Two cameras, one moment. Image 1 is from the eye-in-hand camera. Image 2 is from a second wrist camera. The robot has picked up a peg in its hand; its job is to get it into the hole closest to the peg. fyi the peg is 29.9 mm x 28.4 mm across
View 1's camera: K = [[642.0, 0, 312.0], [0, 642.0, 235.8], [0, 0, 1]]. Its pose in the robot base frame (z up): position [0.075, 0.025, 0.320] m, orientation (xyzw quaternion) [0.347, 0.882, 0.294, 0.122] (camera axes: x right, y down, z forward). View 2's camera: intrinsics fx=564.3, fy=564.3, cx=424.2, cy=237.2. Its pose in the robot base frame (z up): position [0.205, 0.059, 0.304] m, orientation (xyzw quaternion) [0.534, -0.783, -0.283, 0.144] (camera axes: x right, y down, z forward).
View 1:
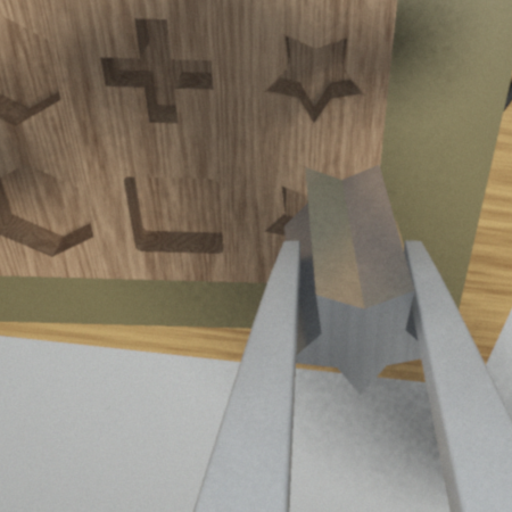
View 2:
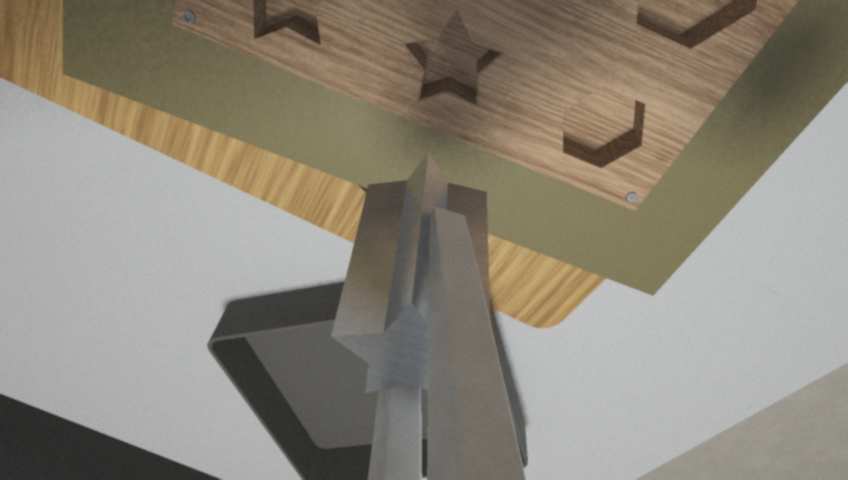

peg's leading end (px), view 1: (341, 208)
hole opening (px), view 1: (315, 78)
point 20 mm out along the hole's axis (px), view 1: (314, 102)
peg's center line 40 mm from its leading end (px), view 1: (358, 311)
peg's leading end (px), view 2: (426, 203)
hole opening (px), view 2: (451, 64)
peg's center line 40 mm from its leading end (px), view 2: (414, 322)
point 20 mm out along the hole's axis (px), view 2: (449, 85)
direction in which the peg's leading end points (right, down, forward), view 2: [0.07, -0.65, 0.75]
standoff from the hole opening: 0.0823 m
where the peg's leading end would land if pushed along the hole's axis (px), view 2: (442, 82)
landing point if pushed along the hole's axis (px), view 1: (335, 79)
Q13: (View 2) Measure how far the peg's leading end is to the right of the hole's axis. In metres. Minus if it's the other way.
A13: -0.0023
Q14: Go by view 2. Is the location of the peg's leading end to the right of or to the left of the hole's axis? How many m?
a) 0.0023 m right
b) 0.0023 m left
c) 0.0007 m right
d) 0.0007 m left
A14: b
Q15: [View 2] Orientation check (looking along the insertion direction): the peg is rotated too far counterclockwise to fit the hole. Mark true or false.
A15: True
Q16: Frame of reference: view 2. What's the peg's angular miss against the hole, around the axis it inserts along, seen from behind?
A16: 2 degrees counterclockwise
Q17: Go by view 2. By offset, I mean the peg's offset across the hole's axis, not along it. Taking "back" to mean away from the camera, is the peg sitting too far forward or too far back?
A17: too far back
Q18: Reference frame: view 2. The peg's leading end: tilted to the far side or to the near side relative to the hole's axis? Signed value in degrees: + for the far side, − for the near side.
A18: -4
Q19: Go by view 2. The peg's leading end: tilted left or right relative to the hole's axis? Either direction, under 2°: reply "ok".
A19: ok
